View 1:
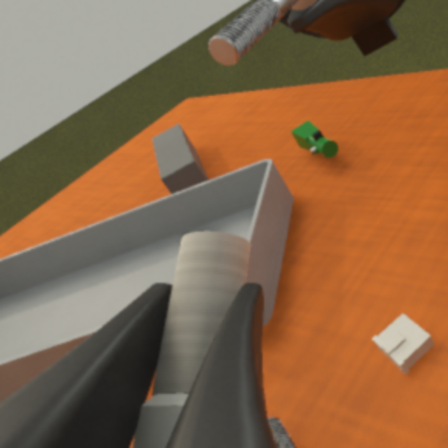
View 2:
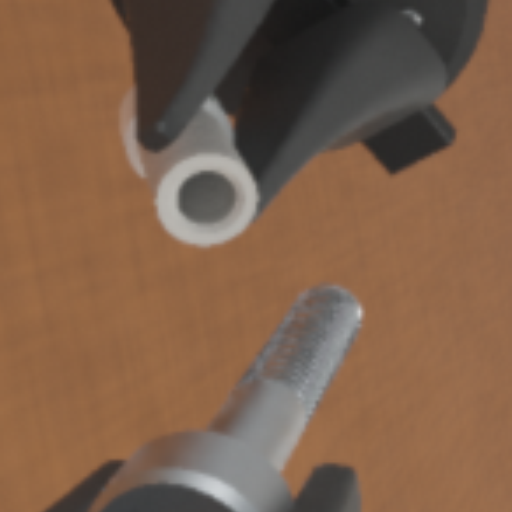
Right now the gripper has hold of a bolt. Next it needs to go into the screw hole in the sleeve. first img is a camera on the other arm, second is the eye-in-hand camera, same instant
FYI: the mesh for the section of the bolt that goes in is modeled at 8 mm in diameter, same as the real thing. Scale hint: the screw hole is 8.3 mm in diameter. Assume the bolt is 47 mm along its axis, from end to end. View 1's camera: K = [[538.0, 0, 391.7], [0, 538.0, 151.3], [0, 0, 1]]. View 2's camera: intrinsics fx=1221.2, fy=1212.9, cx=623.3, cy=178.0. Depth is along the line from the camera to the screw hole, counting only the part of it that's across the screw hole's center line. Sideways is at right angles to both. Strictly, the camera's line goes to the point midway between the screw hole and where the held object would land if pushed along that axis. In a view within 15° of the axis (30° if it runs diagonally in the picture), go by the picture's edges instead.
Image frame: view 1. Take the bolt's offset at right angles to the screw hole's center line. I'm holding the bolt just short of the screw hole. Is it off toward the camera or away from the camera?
It's off toward the camera.
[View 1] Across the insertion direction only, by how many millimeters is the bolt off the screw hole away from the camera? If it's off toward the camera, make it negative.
-4.1 mm
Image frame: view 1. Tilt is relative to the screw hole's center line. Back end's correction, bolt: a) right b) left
b
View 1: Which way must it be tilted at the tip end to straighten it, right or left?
right
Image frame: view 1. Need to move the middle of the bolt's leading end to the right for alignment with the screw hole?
yes
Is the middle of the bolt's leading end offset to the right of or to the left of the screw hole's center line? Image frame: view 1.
left
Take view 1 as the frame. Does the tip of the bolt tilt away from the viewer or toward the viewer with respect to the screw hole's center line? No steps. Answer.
toward
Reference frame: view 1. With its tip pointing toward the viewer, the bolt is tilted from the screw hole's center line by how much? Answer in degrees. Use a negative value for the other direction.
15
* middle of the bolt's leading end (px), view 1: x=222, y=51
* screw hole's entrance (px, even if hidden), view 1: x=216, y=242
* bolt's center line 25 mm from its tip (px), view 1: x=270, y=7
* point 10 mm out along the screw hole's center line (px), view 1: x=223, y=198
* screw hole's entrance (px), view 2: x=207, y=200
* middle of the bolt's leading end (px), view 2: x=328, y=314
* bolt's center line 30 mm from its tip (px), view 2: x=244, y=448
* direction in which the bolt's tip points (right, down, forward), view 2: [0.03, -0.30, 0.95]
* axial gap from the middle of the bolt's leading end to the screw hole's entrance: 45.3 mm
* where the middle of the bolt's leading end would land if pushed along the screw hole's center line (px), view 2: x=257, y=192
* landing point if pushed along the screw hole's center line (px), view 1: x=188, y=233
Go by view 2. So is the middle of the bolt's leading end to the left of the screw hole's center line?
no
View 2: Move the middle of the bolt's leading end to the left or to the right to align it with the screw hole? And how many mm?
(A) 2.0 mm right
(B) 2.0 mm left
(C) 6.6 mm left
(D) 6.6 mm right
C
